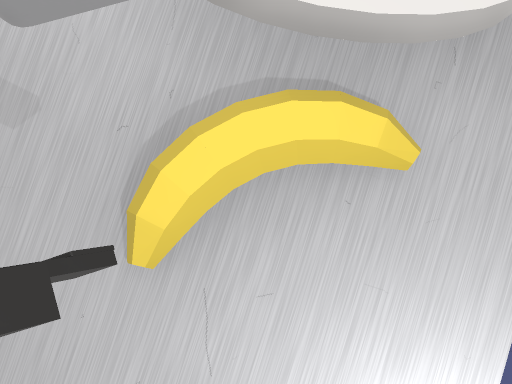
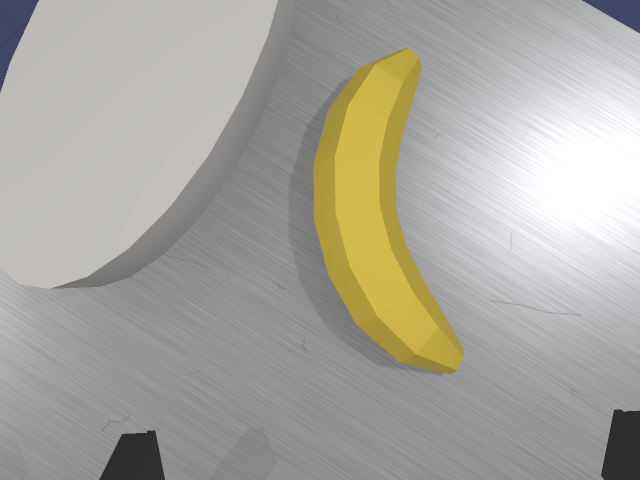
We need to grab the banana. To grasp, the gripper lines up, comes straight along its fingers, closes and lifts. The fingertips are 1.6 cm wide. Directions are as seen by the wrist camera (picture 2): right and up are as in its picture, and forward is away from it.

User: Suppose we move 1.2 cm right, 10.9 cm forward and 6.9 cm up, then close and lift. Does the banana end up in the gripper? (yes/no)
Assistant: yes

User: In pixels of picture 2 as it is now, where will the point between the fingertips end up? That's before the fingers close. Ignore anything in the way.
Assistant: (378, 169)

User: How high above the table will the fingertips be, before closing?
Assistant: 1.5 cm

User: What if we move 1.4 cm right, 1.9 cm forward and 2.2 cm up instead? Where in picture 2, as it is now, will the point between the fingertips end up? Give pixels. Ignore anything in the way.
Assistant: (435, 319)

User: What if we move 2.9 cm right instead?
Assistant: (537, 452)

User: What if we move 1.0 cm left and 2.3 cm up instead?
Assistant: (332, 330)

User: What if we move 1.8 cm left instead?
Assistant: (291, 452)
